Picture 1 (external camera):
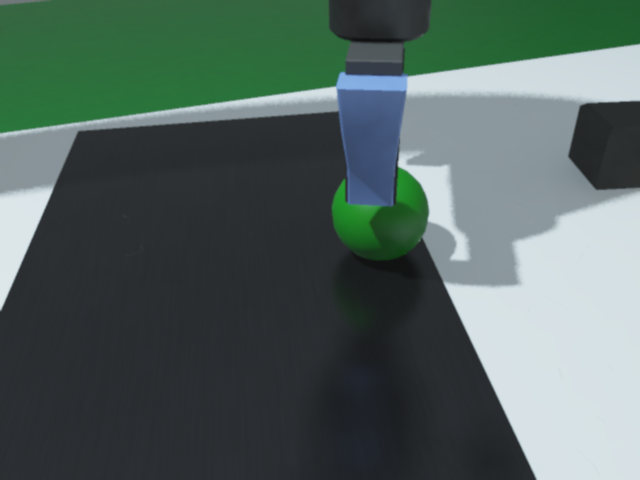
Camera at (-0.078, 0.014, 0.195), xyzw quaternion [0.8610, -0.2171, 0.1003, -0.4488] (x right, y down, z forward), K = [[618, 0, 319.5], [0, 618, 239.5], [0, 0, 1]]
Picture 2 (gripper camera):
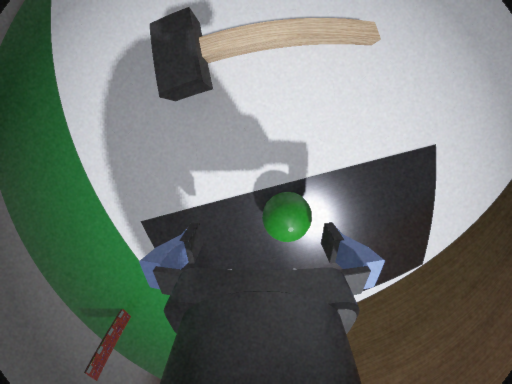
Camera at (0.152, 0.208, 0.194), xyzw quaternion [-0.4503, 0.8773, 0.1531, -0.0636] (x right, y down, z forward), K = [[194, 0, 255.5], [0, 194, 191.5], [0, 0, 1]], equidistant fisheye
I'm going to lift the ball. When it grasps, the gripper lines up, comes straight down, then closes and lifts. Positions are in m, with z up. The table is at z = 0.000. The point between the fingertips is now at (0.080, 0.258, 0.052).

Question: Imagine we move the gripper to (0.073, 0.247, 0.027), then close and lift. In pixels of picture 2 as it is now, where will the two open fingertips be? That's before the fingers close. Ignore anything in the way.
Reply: (221, 221) and (328, 219)

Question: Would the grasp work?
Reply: Yes
